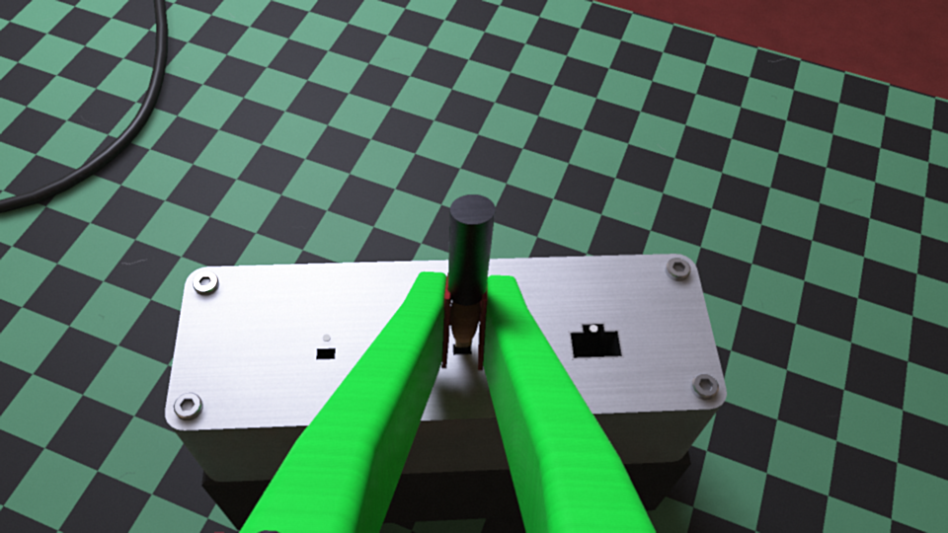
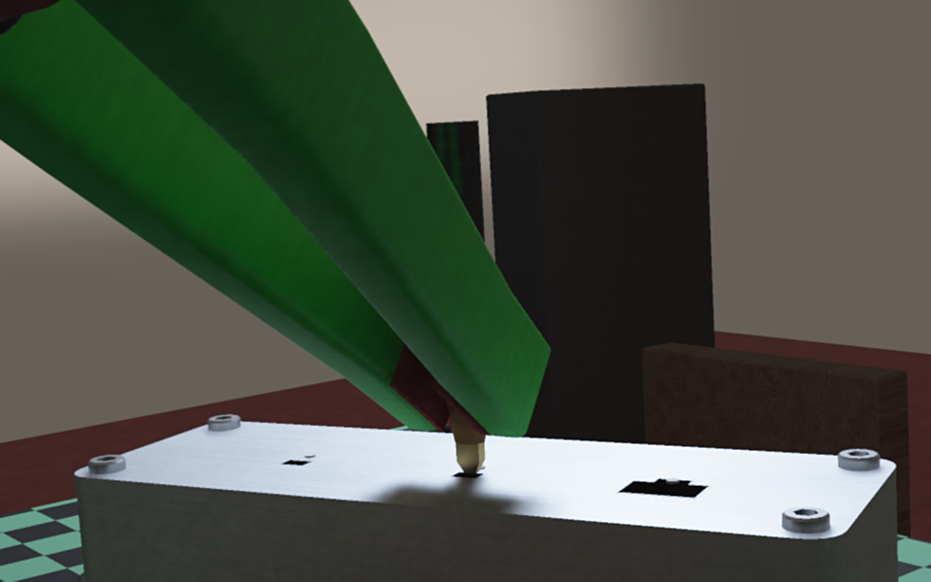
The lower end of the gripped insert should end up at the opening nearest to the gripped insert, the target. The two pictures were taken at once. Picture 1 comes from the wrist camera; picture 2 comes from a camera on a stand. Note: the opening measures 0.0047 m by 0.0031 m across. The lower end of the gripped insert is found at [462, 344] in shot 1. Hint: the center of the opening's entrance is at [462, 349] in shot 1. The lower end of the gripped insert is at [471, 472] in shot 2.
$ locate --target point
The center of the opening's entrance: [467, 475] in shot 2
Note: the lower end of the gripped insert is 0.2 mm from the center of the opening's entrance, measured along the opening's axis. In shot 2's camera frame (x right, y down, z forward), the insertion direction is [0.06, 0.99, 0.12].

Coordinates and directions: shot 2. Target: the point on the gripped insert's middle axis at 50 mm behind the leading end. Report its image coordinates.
[454, 165]
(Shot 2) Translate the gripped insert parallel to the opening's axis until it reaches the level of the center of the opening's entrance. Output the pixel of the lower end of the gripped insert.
[471, 473]
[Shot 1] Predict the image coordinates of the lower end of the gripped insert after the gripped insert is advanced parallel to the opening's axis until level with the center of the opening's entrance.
[462, 345]
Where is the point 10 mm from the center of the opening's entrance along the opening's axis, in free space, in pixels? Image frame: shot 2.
[463, 414]
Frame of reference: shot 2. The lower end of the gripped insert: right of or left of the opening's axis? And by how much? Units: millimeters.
Right, 0.7 mm
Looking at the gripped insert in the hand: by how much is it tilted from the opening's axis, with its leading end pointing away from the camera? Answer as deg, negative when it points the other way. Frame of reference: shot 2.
1
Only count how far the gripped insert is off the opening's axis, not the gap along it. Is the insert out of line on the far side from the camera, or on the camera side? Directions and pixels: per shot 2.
On the far side from the camera, 0.9 mm.
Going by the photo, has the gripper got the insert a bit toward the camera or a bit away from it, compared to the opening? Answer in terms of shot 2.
A bit away from the camera, 0.9 mm.
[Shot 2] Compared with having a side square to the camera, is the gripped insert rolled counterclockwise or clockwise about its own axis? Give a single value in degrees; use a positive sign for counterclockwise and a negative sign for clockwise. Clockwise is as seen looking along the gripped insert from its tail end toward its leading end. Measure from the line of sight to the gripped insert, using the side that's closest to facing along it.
-25
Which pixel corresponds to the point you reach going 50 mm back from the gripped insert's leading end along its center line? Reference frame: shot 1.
[471, 230]
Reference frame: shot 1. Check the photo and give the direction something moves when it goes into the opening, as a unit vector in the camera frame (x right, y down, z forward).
[-0.03, 0.54, 0.84]
